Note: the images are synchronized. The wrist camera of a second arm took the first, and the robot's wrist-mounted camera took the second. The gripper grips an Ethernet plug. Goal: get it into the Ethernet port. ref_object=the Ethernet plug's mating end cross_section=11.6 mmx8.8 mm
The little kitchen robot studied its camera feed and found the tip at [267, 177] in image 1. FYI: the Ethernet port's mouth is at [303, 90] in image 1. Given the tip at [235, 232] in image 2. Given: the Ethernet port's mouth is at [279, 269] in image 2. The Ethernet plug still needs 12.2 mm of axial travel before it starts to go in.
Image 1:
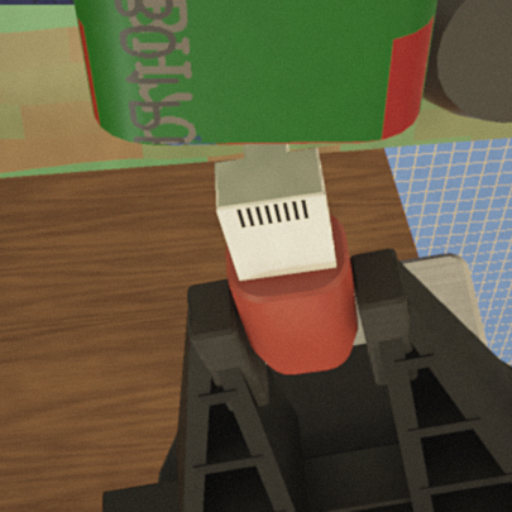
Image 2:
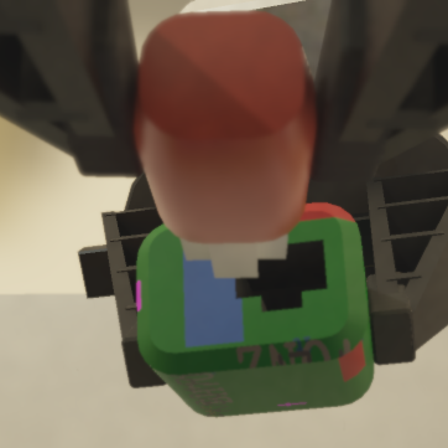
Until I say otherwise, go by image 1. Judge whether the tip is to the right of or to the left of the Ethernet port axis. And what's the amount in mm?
Left, 4 mm
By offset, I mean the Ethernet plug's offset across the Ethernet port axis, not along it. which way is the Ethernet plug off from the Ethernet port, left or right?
left
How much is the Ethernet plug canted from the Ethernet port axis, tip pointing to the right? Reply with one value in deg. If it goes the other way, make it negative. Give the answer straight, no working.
-8
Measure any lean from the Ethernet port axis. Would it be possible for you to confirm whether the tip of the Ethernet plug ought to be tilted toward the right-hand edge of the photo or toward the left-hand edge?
It ought to be tilted toward the right-hand edge.
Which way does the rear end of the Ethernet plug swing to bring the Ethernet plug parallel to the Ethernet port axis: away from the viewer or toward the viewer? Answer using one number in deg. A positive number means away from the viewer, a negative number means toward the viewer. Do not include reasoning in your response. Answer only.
-8
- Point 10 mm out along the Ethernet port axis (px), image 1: [300, 163]
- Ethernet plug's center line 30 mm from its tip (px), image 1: [300, 311]
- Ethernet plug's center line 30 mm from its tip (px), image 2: [225, 118]
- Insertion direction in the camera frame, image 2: [0.18, 0.30, 0.94]
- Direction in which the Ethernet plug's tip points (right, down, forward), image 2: [0.03, 0.18, 0.98]
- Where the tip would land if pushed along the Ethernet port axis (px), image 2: [252, 273]
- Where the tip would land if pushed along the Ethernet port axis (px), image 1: [267, 90]
